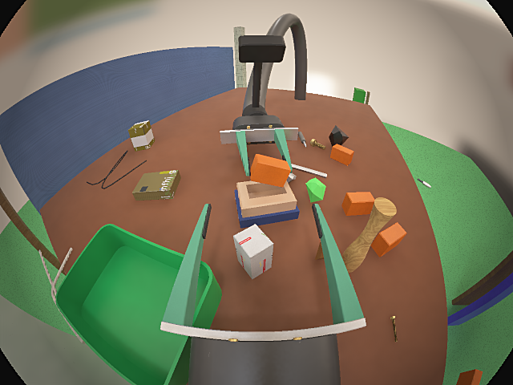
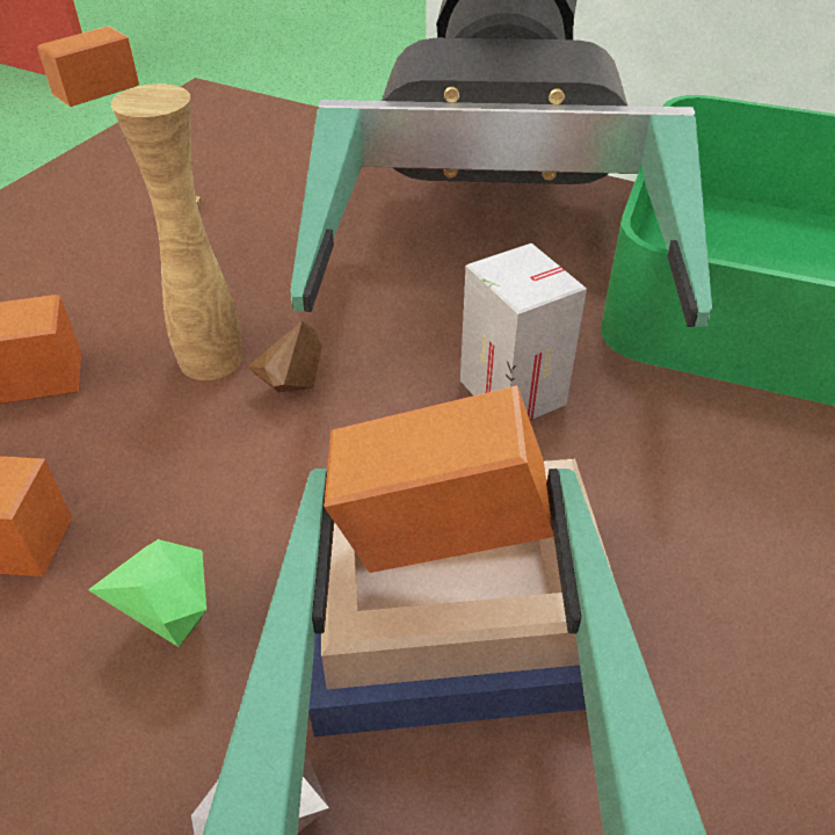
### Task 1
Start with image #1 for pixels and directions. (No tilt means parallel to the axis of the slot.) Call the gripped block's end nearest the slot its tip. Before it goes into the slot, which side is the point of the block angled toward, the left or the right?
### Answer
It's angled toward the left.
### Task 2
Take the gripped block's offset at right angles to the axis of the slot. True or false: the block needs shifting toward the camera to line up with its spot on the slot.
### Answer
True
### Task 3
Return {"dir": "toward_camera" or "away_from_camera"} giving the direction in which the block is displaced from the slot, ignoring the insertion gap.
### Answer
{"dir": "away_from_camera"}
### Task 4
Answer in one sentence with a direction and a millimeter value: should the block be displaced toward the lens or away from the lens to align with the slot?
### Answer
It should be displaced 1.1 mm toward the lens.
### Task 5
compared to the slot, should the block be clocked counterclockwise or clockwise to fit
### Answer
counterclockwise
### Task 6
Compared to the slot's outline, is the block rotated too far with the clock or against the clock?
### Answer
with
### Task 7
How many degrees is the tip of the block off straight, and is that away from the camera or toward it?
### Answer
4.4°, toward the camera
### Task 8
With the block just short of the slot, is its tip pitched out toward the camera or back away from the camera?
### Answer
Out toward the camera
